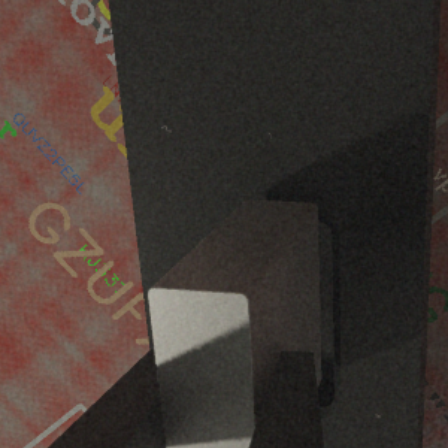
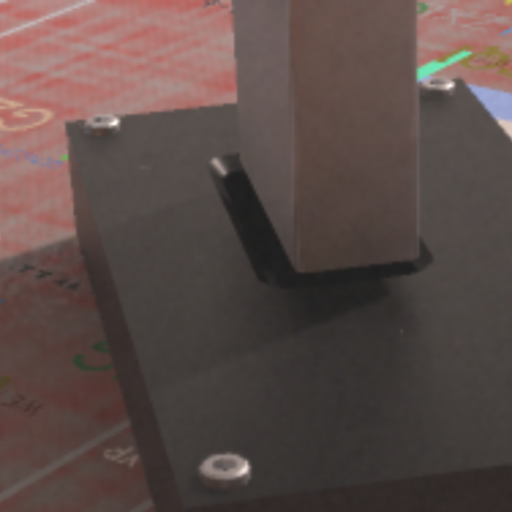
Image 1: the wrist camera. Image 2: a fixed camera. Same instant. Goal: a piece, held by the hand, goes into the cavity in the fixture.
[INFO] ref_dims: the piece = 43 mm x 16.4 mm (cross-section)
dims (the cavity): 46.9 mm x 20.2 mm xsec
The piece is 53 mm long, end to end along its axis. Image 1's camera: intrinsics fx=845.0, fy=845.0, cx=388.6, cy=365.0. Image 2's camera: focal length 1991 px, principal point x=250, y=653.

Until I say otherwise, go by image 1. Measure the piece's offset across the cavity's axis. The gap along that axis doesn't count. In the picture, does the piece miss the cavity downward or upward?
It misses upward in the picture.
